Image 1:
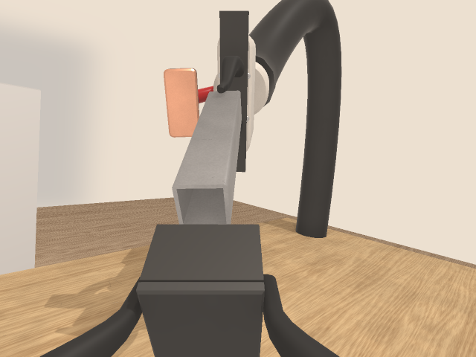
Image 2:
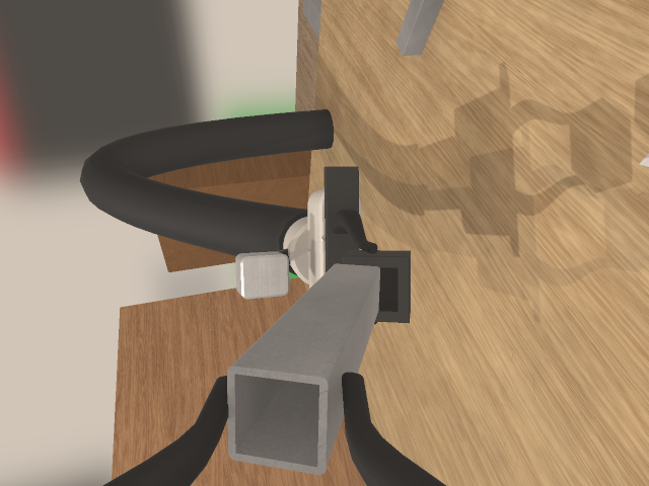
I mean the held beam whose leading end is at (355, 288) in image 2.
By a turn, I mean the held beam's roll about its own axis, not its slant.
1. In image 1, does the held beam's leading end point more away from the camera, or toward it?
Toward
